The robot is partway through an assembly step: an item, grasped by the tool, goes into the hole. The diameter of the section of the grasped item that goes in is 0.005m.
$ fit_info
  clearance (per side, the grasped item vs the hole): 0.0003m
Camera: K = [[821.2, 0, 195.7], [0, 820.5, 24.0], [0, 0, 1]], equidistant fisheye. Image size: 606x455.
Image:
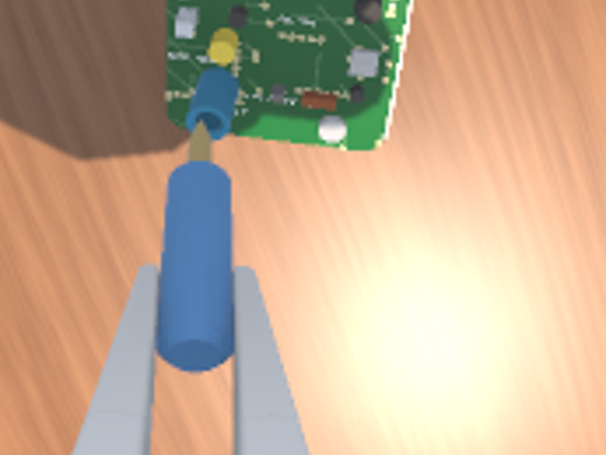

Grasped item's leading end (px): (200,121)
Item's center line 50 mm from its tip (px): (196,290)
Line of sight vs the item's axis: 36°
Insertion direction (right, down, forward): [0.19, -0.52, 0.83]
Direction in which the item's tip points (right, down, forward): [0.02, -0.49, 0.87]
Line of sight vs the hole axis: 40°
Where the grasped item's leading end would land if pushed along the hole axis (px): (202,114)
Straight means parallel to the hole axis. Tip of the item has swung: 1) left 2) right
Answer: 1
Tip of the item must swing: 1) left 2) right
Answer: 2
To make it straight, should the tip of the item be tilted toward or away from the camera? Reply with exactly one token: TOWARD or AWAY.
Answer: TOWARD
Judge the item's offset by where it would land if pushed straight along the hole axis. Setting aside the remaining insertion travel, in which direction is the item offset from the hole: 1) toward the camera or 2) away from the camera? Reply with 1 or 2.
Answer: 1
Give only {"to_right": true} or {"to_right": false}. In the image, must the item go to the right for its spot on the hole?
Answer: {"to_right": true}
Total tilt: 10°
